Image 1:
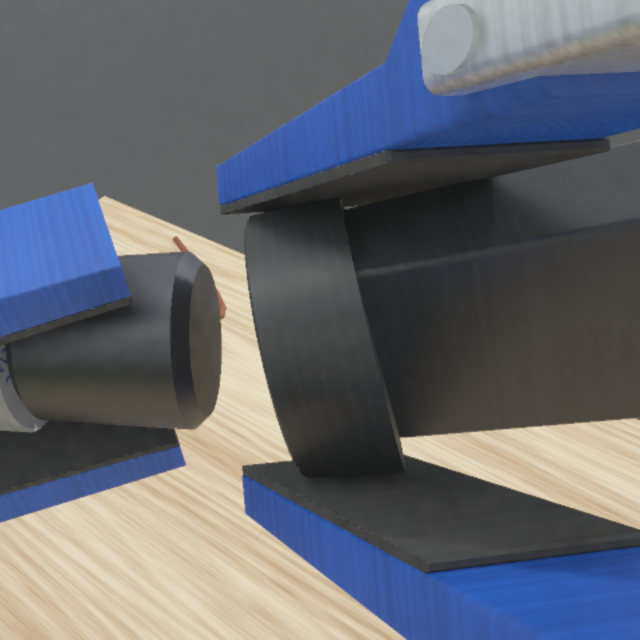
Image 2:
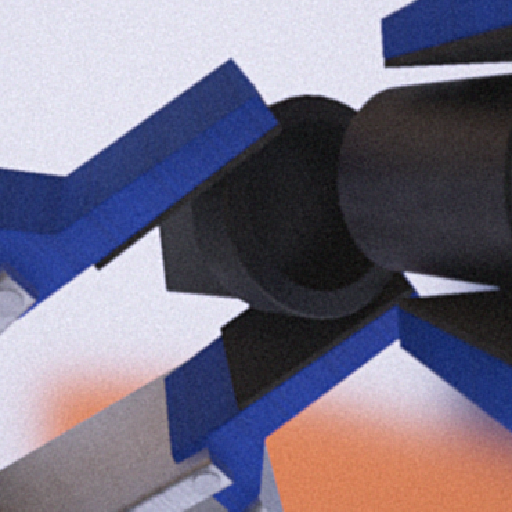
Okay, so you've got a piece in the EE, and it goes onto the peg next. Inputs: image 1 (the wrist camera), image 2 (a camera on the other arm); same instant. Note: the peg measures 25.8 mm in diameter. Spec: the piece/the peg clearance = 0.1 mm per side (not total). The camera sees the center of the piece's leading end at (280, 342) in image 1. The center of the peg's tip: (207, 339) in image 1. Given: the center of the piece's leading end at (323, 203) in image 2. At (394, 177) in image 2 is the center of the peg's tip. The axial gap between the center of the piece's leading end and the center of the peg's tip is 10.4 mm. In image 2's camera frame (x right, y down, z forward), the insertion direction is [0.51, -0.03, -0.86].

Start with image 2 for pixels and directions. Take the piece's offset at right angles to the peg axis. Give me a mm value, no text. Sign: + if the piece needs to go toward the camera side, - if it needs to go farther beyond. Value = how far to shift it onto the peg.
-4
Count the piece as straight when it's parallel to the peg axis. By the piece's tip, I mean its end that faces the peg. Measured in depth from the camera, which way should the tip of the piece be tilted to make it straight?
Away from the camera
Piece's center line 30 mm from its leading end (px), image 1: (569, 297)
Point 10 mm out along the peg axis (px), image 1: (281, 339)
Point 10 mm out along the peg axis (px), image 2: (342, 176)
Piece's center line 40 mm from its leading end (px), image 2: (202, 217)
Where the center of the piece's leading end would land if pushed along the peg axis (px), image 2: (375, 207)
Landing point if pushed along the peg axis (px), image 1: (198, 342)
